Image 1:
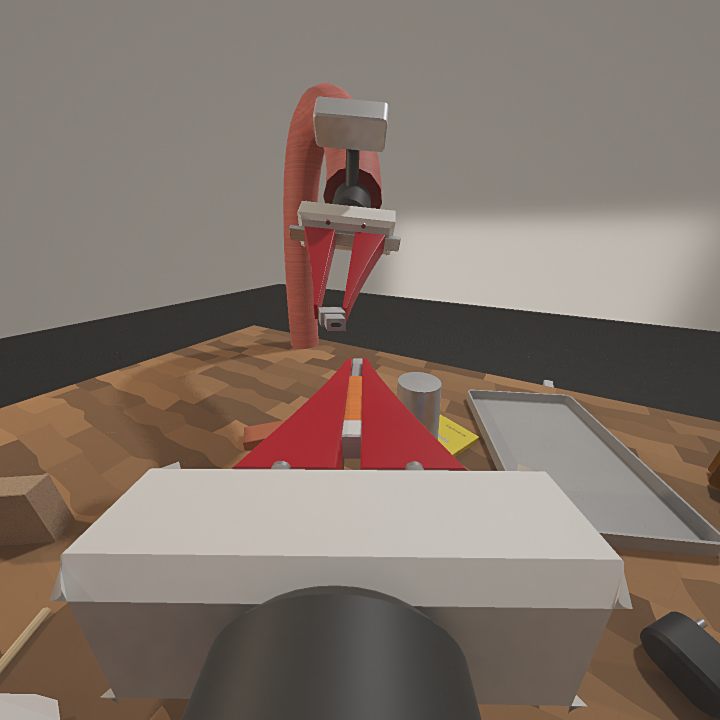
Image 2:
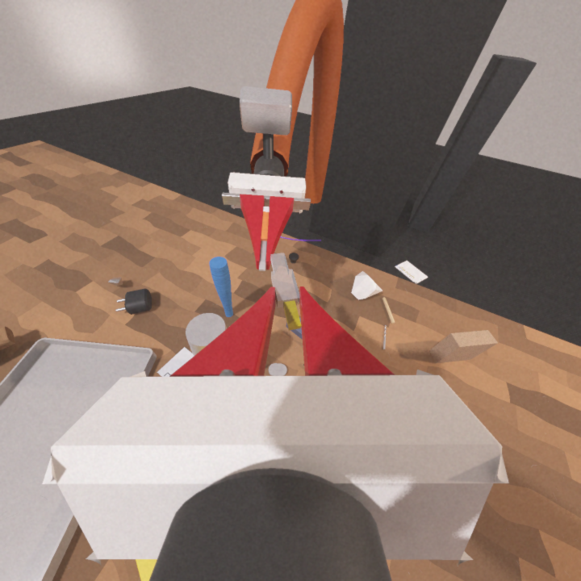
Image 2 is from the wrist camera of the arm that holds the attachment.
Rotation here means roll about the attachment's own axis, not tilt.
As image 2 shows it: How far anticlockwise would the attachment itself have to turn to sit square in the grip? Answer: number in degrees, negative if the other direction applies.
5
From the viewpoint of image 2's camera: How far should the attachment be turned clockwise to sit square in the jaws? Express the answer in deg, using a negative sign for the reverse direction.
-5
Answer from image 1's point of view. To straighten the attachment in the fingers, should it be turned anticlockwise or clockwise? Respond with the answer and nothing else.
Clockwise
